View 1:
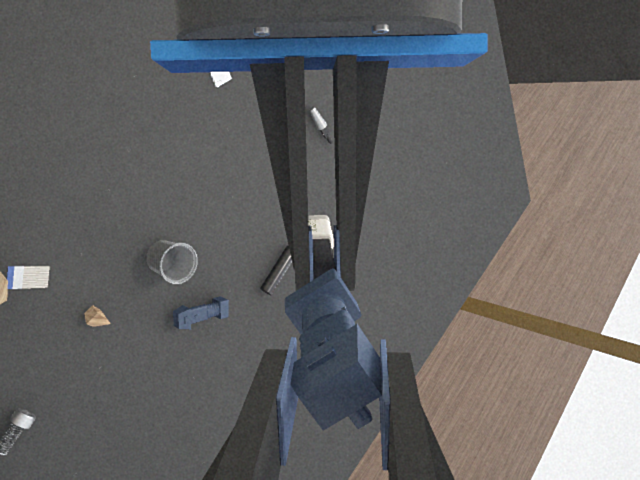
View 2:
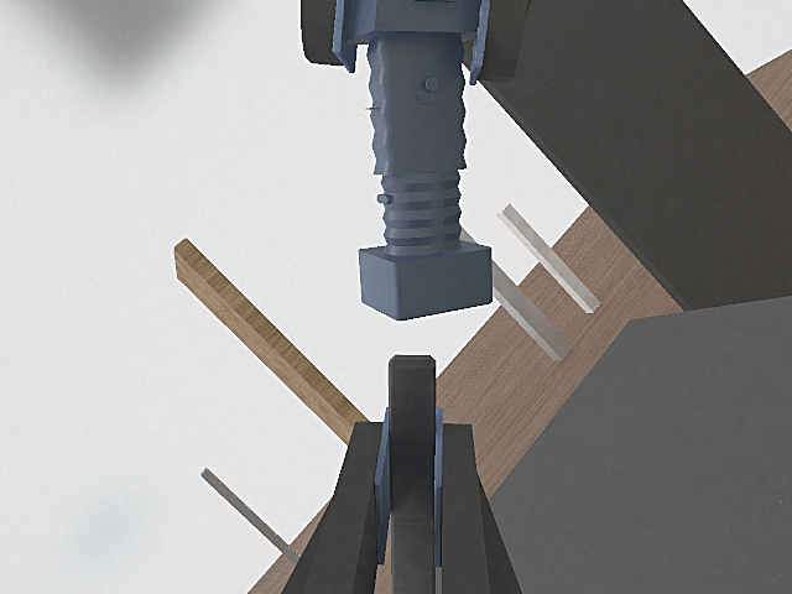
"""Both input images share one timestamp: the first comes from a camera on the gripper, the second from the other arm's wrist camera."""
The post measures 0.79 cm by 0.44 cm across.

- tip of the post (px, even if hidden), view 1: (327, 290)
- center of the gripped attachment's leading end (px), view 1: (320, 301)
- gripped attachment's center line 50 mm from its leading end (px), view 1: (339, 393)
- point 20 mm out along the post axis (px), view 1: (330, 316)
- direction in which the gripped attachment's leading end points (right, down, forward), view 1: [-0.06, -0.25, 0.97]
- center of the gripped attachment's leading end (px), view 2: (425, 303)
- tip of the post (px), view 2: (412, 357)
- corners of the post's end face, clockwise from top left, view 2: (394, 354), (430, 354), (430, 359), (393, 359)
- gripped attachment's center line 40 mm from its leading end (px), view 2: (415, 38)
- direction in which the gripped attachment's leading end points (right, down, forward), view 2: [0.05, 0.97, 0.25]
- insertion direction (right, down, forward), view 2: [0.01, 0.97, 0.25]
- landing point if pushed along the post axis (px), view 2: (425, 357)
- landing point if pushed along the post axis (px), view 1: (319, 289)
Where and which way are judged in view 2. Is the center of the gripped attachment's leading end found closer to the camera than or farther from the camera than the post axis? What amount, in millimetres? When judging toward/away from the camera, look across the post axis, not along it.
closer, 0.2 mm
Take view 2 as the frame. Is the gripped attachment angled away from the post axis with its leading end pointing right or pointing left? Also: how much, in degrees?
right, 2.1 degrees
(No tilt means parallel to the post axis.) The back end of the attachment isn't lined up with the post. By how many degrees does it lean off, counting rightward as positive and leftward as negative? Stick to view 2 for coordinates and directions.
-2.1°
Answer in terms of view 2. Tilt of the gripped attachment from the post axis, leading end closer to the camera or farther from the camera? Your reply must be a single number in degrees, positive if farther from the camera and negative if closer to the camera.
+0.3
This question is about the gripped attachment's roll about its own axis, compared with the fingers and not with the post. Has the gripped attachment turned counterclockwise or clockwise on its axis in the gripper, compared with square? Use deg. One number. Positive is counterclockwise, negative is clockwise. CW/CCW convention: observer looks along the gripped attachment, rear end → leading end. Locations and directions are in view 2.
+31.5
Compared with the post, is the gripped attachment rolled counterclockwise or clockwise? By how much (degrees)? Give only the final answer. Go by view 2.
counterclockwise, 31.1 degrees
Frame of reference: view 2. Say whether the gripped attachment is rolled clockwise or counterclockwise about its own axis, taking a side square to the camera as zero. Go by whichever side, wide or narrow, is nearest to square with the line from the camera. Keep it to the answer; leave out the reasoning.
counterclockwise
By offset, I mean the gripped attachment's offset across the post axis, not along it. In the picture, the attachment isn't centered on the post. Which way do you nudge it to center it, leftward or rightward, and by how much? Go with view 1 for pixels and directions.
Rightward, 2.2 mm
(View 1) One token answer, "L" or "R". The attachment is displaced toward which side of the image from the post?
L
